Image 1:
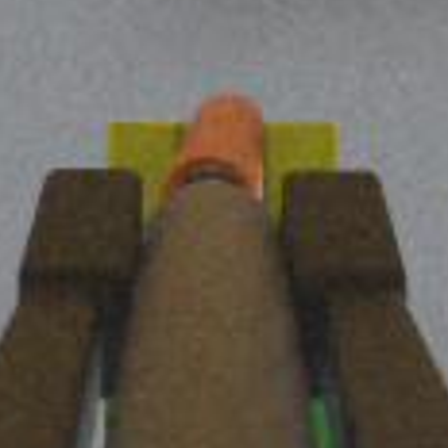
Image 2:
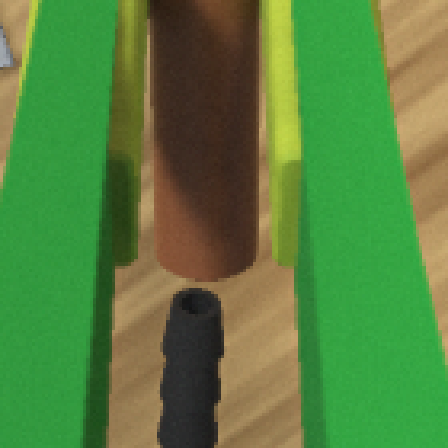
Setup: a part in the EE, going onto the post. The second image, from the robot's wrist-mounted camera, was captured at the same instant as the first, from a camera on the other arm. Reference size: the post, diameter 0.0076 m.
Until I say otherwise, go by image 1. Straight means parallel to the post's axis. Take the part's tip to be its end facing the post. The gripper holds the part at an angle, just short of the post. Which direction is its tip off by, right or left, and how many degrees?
Left, 3 degrees
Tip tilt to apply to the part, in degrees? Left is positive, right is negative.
-3°
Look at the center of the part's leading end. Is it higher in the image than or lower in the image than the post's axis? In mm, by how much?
3 mm lower
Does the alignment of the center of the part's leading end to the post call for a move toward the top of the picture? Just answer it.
Yes
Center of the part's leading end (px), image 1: (207, 203)
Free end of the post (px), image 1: (212, 192)
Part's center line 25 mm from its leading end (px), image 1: (218, 163)
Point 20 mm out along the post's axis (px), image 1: (212, 162)
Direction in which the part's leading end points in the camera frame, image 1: [-0.07, 0.06, -1.00]
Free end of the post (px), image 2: (196, 304)
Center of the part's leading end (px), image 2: (206, 251)
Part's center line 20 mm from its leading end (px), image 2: (205, 99)
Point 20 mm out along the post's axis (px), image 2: (205, 162)
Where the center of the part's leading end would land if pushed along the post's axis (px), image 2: (201, 323)
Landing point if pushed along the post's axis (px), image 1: (206, 221)
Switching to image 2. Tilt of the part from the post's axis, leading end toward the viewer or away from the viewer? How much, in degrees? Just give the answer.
1 deg toward
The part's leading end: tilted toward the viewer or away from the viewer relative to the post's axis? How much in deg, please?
1 deg toward
